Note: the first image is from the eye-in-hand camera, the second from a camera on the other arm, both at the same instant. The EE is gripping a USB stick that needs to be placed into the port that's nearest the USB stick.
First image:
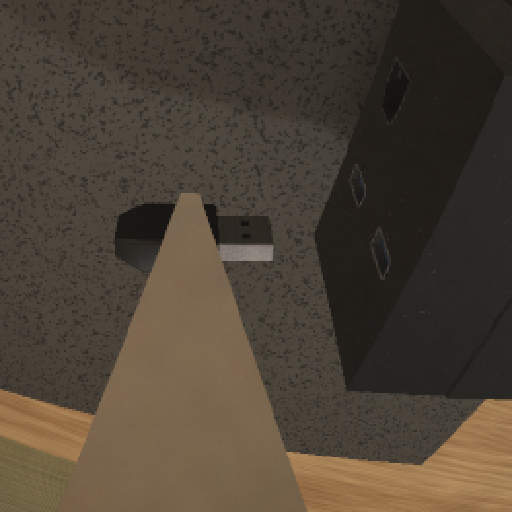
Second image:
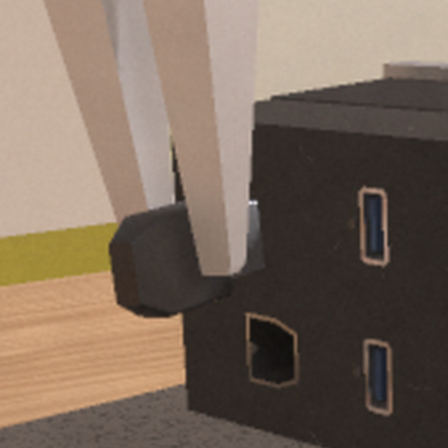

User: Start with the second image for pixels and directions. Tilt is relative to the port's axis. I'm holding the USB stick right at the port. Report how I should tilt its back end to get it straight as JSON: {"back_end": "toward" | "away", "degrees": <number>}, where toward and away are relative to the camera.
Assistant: {"back_end": "away", "degrees": 11}

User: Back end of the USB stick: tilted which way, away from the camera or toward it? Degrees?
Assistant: Toward the camera, 11°

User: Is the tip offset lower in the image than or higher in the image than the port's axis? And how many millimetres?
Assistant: higher, 4 mm

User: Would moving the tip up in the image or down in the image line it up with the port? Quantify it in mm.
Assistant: down, 4 mm

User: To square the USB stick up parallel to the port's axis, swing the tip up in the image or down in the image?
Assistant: down

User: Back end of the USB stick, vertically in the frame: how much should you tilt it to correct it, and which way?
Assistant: 3°, up
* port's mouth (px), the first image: (380, 253)
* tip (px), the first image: (270, 238)
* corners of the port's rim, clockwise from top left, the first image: (378, 229), (390, 262), (382, 278), (371, 244)
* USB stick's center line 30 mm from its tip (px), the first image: (136, 235)
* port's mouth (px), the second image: (373, 226)
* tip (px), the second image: (251, 234)
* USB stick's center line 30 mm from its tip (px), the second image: (141, 268)
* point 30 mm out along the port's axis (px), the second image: (254, 254)
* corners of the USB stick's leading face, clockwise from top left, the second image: (236, 201), (257, 200), (265, 268), (245, 268)
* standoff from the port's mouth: 29 mm
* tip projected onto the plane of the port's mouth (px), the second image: (365, 208)
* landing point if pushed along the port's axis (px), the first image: (386, 255)

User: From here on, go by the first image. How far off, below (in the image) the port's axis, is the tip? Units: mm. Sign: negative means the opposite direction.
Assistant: 0

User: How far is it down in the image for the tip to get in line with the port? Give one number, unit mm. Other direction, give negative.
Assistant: 0

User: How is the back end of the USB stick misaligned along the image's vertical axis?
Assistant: Tilted down

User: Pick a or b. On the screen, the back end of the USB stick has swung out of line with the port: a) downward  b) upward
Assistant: a
